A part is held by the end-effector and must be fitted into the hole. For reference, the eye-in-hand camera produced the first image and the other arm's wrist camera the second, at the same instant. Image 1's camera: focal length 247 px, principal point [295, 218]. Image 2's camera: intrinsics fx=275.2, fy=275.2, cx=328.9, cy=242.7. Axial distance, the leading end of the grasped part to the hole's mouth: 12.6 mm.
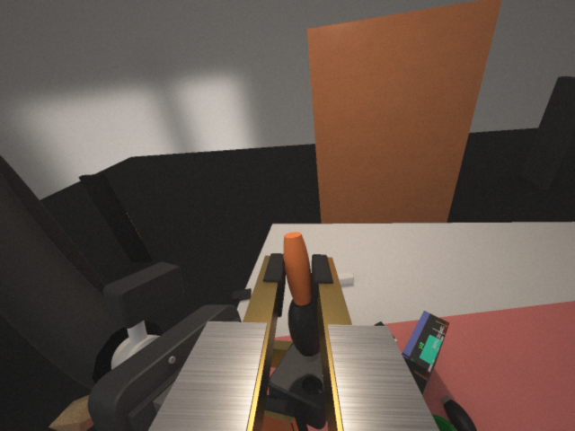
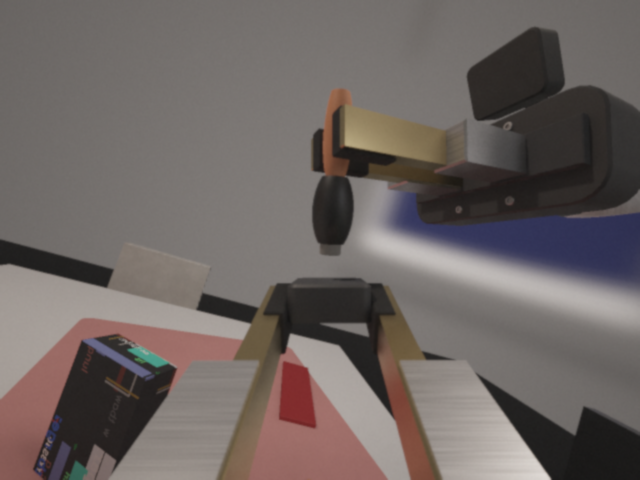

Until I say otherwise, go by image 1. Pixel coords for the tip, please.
[310, 355]
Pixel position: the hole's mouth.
[312, 385]
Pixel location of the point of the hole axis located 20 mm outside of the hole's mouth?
[313, 356]
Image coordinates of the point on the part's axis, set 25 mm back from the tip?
[305, 319]
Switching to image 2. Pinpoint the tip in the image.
[329, 254]
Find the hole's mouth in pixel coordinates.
[344, 279]
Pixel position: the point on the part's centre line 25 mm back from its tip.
[333, 203]
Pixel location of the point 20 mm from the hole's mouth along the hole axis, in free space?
[344, 239]
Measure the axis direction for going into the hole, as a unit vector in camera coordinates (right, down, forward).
[0.00, 1.00, -0.04]
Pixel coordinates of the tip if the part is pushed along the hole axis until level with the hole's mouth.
[329, 280]
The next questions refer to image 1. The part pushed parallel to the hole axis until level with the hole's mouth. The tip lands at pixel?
[310, 372]
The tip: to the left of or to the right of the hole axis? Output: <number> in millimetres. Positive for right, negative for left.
-1.8
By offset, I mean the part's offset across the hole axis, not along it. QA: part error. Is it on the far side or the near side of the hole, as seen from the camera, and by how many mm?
Far side, 8.6 mm
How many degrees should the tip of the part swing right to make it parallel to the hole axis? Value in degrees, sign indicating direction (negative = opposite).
-9
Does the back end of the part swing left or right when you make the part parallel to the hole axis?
Right
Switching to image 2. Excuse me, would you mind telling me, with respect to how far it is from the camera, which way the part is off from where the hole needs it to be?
Too near the camera
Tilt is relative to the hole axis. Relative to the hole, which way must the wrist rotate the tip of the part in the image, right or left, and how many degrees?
Right, 4 degrees
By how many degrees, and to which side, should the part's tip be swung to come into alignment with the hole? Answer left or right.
4 degrees, right
